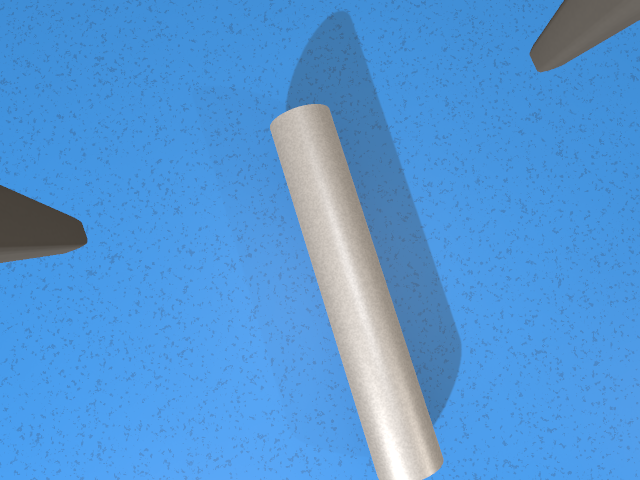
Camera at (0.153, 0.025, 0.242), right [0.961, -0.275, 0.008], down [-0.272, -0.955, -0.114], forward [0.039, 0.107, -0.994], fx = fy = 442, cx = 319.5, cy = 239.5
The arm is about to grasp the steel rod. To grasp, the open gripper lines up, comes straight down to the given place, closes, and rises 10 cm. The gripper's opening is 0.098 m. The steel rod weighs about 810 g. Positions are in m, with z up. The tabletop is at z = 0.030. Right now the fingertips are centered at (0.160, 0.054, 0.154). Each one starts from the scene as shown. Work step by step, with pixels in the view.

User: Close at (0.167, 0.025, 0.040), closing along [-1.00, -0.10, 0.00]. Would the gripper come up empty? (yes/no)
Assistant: Open fingertips: (245, 323) and (446, 243)
Their height above the table: 0.010 m
Way in: clear.
The fingers overlap it by 0.018 m from their tips.
Width at the pads: 0.028 m
Once gripped, the pads press on it head-on.
Weight: about 810 g
Center of mass: (352, 285), 0.002 m horizontally from the middle of where it's gripped
The pads can hold that.
Answer: no

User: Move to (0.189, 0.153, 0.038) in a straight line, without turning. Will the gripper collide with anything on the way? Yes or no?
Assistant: Path of the gripper's tip: (314, 144) to (316, 18)
Height above the table: 0.124 m to 0.008 m
Nothing is in the way.
Answer: No
